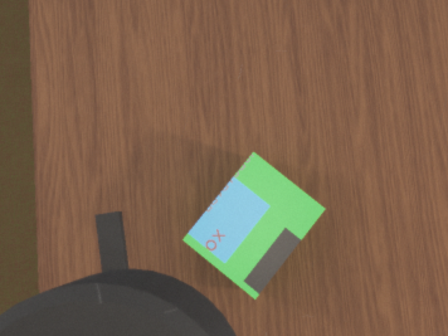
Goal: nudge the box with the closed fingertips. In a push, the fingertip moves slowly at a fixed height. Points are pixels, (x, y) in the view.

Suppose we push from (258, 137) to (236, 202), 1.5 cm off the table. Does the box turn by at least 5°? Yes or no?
Yes
